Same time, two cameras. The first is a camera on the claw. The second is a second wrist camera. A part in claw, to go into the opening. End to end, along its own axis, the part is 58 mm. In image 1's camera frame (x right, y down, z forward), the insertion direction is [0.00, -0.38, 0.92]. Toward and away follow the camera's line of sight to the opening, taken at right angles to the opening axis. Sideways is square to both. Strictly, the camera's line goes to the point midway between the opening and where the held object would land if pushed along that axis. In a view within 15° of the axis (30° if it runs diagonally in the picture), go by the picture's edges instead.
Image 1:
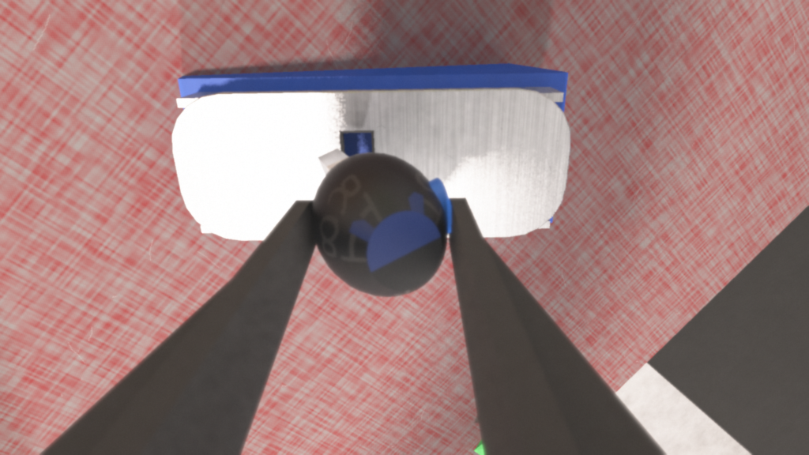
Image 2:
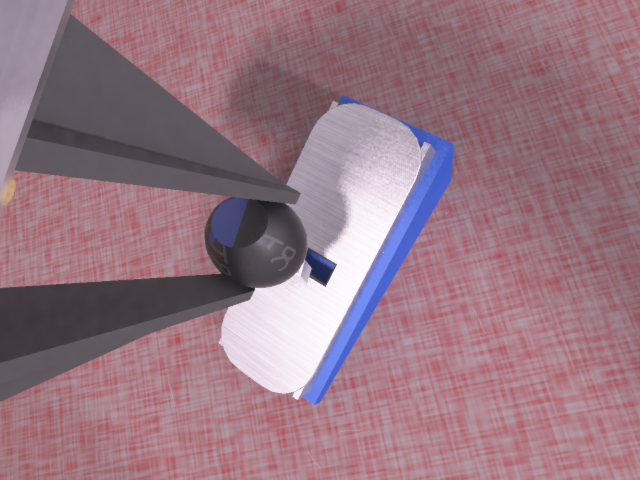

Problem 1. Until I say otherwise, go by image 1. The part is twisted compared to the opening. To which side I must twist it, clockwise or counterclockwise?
Clockwise
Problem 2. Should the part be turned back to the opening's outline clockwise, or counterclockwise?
clockwise
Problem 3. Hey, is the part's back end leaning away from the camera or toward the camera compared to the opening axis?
Toward
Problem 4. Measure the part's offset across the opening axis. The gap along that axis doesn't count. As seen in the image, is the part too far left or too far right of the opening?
Too far left
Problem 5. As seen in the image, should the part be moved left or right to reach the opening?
Right
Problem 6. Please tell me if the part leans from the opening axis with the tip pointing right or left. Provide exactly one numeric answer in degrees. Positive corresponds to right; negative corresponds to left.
-20
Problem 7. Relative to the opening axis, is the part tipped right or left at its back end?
Right
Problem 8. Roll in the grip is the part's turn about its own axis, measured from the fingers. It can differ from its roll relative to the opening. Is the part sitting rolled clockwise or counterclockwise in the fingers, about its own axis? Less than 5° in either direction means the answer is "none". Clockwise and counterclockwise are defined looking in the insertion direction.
Counterclockwise
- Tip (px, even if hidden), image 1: [339, 182]
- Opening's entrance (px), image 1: [358, 168]
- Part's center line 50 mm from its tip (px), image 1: [392, 238]
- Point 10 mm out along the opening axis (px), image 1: [355, 176]
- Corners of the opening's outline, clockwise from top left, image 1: [342, 133], [371, 133], [374, 202], [346, 202]
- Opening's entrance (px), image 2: [307, 261]
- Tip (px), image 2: [285, 271]
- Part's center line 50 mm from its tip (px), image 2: [247, 231]
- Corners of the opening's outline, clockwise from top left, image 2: [289, 238], [334, 265], [324, 284], [280, 257]
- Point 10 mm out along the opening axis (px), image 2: [298, 262]
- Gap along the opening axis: 18.0 mm
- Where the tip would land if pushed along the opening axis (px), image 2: [302, 269]
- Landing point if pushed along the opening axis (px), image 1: [346, 167]
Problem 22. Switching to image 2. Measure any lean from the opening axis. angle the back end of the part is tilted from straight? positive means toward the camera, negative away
+12°
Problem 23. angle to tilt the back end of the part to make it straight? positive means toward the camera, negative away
-12°
